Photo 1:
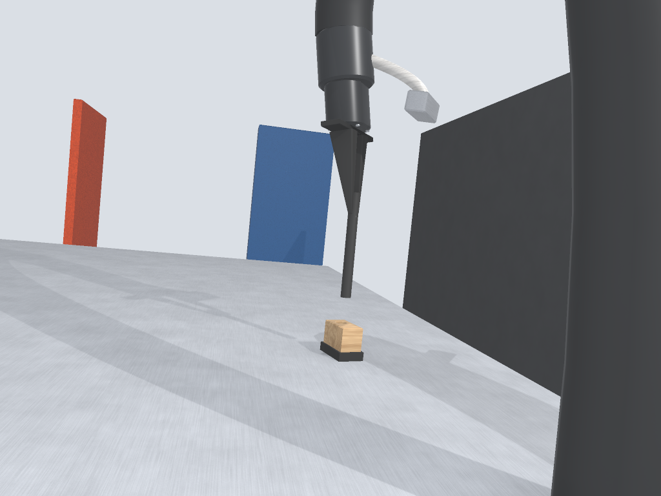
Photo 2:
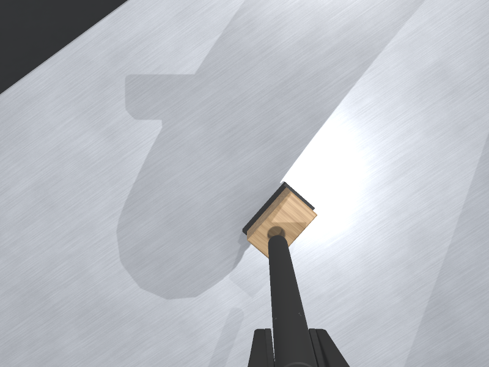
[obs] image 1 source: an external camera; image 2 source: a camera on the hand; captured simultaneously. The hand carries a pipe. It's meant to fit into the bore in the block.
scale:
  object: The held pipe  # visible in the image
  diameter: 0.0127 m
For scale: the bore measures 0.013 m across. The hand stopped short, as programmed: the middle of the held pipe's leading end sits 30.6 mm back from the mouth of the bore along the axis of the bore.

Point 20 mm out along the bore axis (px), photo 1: (342, 306)
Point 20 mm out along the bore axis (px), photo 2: (278, 243)
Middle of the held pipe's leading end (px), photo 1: (345, 297)
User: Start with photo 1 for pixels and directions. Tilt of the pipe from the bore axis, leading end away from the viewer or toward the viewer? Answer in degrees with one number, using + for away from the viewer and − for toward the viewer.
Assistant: -3.2
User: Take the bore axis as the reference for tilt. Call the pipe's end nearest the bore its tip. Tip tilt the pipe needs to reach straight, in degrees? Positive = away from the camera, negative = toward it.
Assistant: +3.2°
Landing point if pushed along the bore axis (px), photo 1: (343, 322)
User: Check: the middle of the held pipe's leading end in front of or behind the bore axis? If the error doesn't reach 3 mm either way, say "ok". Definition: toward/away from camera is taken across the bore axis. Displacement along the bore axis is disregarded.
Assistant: ok
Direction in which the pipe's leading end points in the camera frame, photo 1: [-0.09, 1.00, -0.01]
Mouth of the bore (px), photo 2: (276, 235)
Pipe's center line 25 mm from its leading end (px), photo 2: (279, 258)
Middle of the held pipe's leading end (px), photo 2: (277, 244)
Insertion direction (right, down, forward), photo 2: [0.00, -0.10, 0.99]
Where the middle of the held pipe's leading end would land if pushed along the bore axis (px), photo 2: (273, 233)
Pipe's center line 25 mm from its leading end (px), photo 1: (347, 276)
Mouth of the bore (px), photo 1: (341, 322)
